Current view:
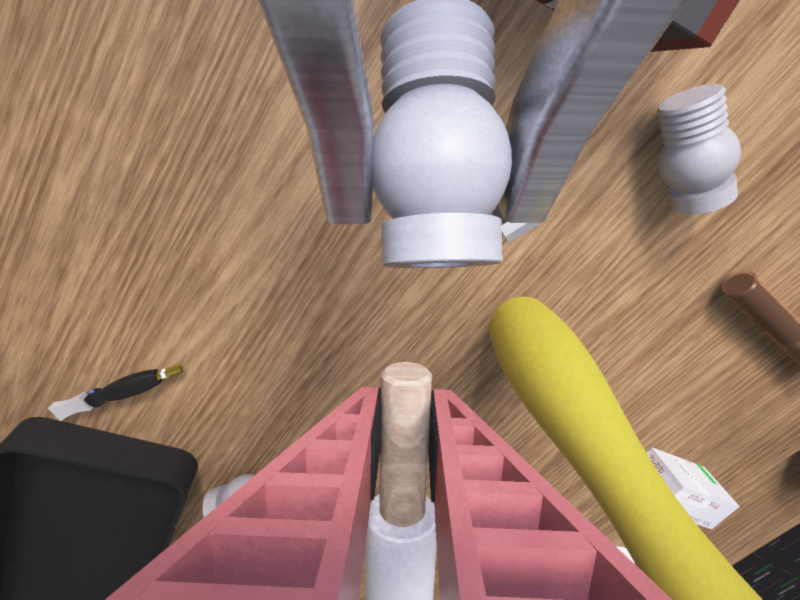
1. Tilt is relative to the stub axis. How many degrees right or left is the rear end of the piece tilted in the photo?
4° left.
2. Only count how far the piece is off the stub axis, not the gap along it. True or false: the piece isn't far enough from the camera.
True
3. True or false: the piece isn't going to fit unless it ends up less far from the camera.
False
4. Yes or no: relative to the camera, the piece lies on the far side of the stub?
No
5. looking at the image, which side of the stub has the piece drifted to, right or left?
right
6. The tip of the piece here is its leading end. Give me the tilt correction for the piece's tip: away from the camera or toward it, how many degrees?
Away from the camera, 14°
